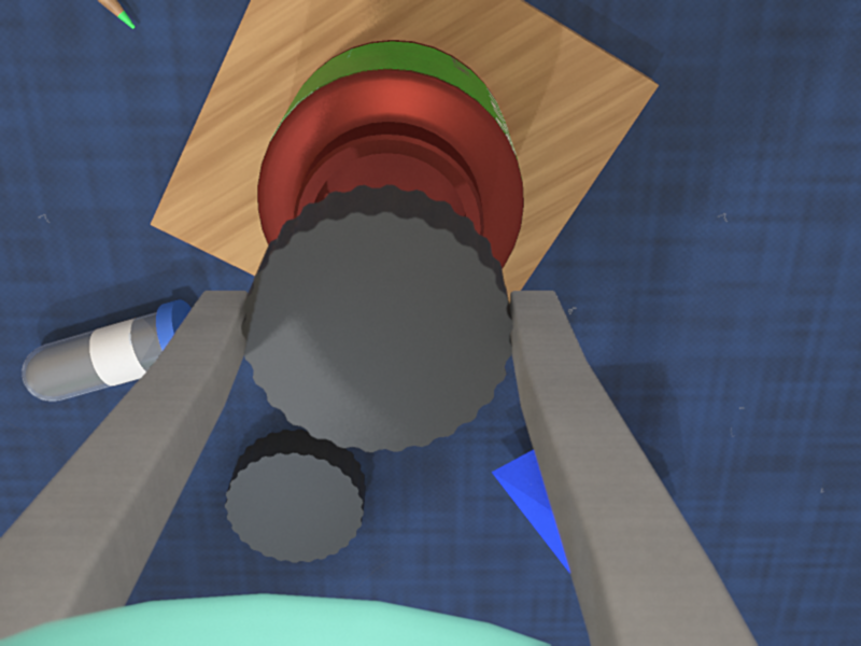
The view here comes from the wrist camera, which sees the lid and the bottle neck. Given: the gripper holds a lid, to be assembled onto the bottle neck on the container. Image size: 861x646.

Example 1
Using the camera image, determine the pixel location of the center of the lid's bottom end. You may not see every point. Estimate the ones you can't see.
[381, 304]
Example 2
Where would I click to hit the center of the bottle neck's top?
[388, 229]
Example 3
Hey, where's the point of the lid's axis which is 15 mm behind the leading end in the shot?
[377, 337]
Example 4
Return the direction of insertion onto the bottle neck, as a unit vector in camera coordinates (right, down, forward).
[-0.01, -0.45, 0.89]
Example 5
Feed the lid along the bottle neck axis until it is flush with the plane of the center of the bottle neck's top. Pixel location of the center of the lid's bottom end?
[388, 229]
